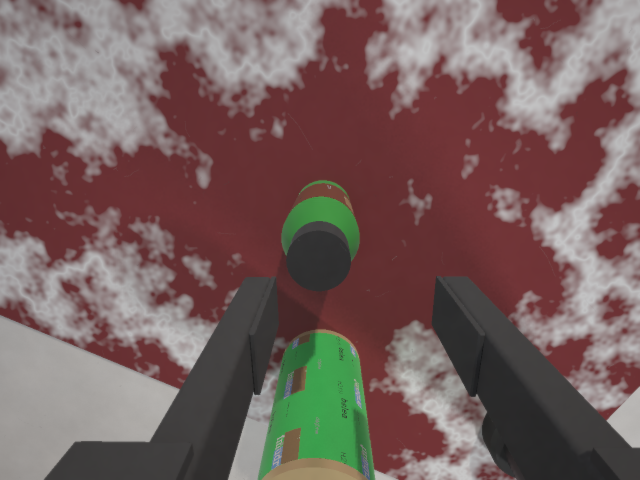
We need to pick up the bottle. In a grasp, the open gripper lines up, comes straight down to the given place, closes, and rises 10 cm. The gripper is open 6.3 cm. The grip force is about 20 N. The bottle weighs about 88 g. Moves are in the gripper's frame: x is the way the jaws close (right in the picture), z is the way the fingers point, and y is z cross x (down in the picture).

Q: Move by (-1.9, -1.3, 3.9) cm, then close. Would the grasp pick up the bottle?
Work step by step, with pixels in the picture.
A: Open fingertips: (249, 241) and (374, 240)
Their height above the table: 8.3 cm
Way in: clear.
The fingers overlap it by 2.7 cm from their tips.
Width at the pads: 3.5 cm
Once gripped, the pads press on it about 25° from head-on.
Weight: about 88 g
Center of mass: (321, 225), 0.1 cm horizontally from the middle of where it's gripped
The pads can hold that.
Answer: Yes

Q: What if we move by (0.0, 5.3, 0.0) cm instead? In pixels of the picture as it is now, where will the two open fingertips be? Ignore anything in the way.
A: (283, 405) and (423, 407)

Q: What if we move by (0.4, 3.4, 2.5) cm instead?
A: (297, 338) and (422, 338)
